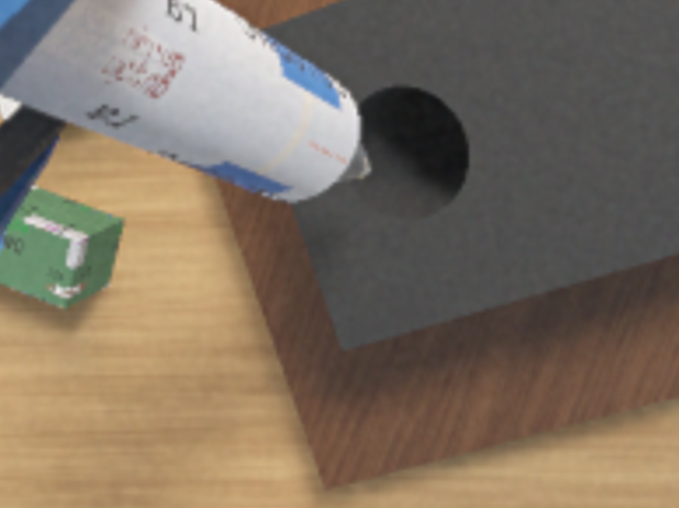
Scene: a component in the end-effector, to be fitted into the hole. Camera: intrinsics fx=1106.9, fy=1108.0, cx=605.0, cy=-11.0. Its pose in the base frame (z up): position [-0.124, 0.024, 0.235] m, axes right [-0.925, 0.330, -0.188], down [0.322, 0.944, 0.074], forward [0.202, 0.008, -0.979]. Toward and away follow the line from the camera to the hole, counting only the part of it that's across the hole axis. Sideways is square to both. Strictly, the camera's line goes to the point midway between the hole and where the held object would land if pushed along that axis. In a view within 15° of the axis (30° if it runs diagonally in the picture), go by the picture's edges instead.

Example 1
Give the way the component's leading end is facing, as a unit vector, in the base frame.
[0.11, 0.41, -0.91]

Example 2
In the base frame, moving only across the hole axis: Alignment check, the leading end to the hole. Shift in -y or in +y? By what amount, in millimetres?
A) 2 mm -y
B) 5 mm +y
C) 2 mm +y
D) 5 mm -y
C

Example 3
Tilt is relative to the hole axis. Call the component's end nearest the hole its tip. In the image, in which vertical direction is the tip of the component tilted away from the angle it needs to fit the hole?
Down

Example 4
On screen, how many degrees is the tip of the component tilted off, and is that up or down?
22°, down

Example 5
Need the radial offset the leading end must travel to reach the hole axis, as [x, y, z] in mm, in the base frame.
[2.8, 1.5, 0.0]

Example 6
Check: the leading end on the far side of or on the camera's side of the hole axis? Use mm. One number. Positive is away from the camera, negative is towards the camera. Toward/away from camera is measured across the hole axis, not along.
-3

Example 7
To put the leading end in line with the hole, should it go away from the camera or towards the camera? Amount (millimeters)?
away, 3 mm

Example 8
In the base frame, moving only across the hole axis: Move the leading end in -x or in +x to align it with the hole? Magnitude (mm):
+x, 3 mm
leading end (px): (364, 170)
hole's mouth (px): (404, 153)
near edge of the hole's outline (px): (459, 120)
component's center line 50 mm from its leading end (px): (193, 82)
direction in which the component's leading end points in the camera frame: [0.20, 0.35, 0.91]
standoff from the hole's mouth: 23 mm
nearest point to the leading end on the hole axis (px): (352, 184)
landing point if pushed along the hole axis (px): (415, 140)
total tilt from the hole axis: 25°
